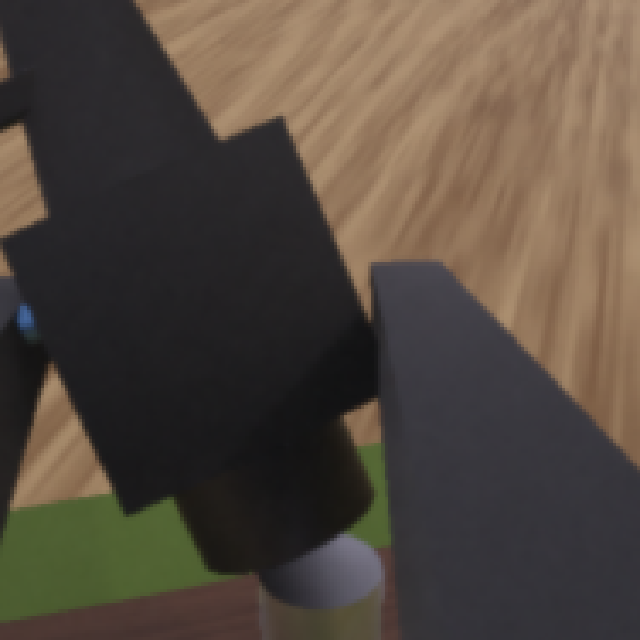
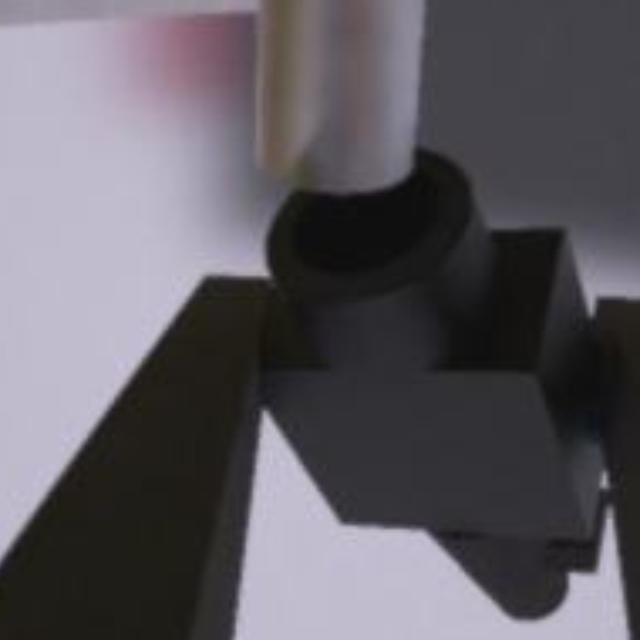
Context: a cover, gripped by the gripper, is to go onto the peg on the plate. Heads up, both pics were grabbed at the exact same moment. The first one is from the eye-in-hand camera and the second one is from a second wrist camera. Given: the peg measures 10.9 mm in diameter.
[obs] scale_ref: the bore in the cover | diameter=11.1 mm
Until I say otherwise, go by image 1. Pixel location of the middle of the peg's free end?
(319, 569)

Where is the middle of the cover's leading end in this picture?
(290, 529)

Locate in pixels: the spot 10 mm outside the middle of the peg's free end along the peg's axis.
(316, 474)

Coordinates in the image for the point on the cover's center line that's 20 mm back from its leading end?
(193, 315)

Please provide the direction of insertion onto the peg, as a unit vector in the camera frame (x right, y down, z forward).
[0.02, 0.89, 0.45]

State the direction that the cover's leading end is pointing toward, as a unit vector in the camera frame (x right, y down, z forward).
[0.39, 0.91, 0.17]

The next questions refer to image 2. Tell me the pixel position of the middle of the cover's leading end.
(365, 217)

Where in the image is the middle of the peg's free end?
(334, 159)

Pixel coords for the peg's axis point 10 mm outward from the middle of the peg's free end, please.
(328, 284)

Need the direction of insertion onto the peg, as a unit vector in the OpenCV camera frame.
[0.05, -0.83, -0.55]

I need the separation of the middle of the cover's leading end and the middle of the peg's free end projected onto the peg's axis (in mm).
4

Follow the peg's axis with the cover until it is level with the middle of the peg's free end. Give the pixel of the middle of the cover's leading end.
(368, 161)

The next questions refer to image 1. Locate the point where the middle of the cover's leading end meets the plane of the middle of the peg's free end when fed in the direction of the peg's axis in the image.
(292, 569)

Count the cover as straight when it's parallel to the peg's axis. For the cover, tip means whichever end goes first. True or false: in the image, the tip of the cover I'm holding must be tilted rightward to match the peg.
False

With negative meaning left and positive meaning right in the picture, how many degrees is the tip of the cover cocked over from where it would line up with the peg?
21°

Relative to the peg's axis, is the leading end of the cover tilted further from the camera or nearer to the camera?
nearer

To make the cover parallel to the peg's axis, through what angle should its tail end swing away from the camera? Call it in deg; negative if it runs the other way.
-17

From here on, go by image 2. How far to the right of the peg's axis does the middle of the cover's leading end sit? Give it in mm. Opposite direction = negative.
+2

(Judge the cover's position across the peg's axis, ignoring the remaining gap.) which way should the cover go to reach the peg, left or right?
left
